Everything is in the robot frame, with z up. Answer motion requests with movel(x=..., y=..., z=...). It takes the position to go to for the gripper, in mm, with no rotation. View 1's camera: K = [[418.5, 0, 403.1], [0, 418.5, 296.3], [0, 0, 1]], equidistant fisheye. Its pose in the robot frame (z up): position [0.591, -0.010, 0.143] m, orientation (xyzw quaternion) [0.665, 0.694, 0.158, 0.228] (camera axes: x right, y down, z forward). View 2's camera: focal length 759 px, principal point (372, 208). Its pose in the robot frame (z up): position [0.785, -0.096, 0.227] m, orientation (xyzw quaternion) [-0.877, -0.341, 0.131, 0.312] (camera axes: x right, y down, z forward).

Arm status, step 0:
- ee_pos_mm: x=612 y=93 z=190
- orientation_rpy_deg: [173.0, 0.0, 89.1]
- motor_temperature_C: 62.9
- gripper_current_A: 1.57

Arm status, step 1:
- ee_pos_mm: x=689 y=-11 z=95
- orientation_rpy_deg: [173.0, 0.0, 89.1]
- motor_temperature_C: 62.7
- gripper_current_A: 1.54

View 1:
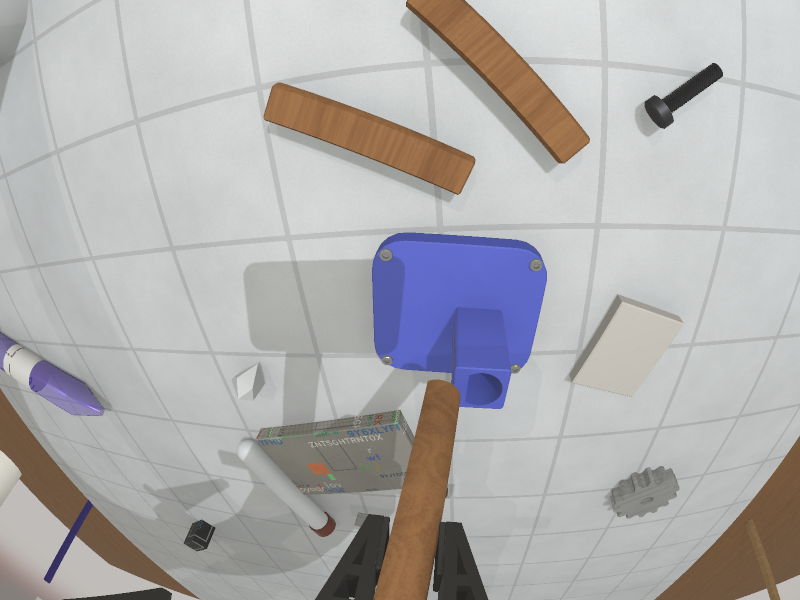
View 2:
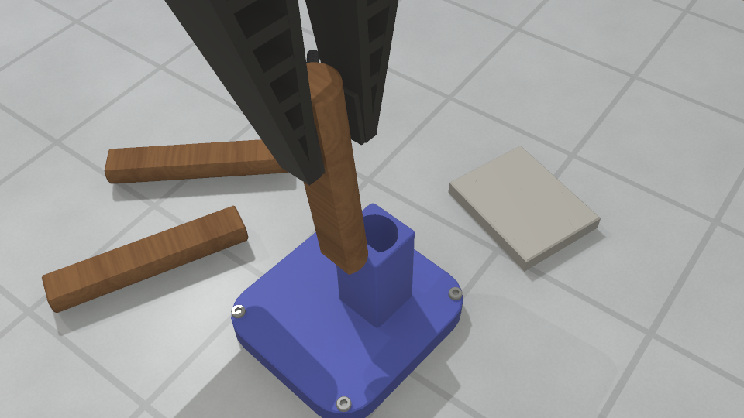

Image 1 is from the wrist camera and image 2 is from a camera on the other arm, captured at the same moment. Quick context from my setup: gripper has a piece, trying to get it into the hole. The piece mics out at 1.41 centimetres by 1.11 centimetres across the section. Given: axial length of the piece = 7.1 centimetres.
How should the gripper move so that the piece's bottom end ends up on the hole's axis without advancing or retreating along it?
movel(x=688, y=2, z=95)
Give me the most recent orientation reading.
[173.0, 0.0, 89.1]
